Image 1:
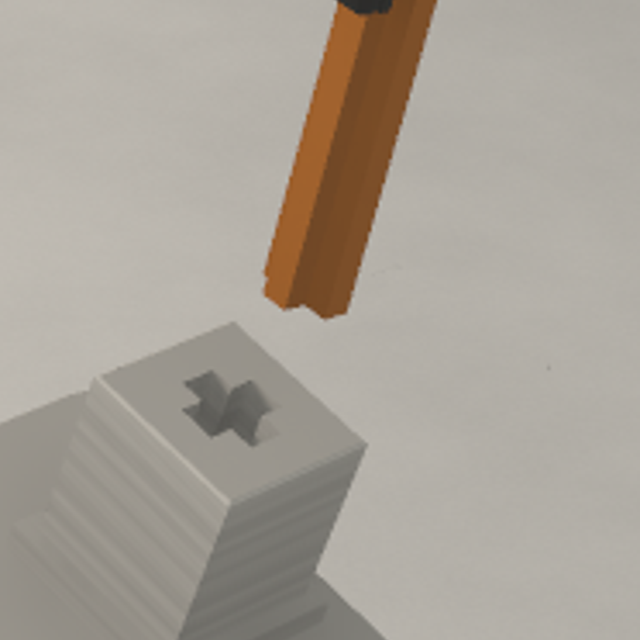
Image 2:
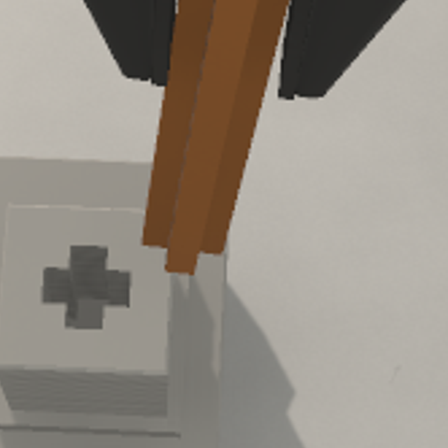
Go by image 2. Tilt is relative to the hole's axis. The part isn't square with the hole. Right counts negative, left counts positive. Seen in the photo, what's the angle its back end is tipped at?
-4°
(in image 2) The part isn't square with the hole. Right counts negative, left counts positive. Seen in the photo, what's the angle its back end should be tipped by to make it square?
4°
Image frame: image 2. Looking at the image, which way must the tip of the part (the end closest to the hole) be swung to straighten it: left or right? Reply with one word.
right
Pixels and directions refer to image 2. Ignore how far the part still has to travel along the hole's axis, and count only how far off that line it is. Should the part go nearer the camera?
Yes
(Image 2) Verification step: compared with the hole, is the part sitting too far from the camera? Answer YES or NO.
YES
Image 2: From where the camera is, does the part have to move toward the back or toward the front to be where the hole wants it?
front
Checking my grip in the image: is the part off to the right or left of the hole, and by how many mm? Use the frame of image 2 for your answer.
Right, 11.6 mm
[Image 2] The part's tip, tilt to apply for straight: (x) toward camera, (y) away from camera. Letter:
y
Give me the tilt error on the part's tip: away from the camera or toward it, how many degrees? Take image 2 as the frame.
Toward the camera, 8°
